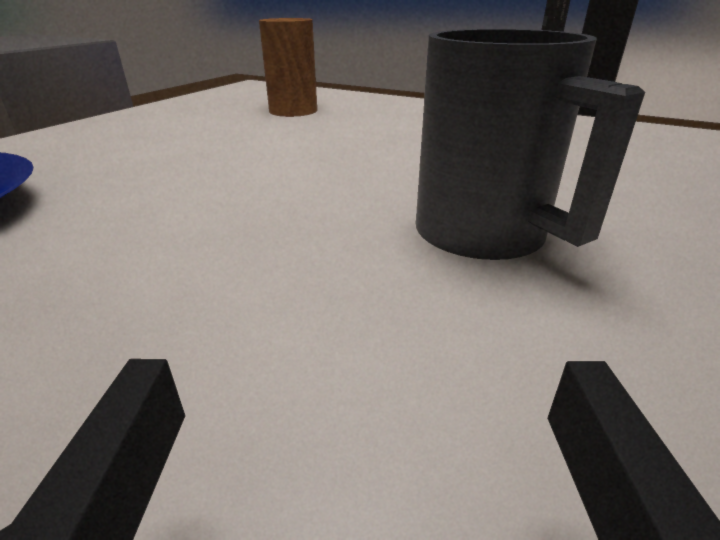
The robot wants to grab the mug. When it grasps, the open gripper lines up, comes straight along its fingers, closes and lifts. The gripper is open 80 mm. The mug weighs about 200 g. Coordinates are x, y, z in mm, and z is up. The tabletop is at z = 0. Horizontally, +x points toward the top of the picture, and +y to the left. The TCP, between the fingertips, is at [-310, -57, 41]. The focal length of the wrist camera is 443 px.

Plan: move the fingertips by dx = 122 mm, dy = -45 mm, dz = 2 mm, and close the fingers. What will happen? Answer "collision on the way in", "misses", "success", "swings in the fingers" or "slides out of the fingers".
collision on the way in

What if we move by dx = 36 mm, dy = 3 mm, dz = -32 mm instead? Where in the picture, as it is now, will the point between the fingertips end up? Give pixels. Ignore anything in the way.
[356, 372]

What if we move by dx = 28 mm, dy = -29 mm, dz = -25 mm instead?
[463, 373]
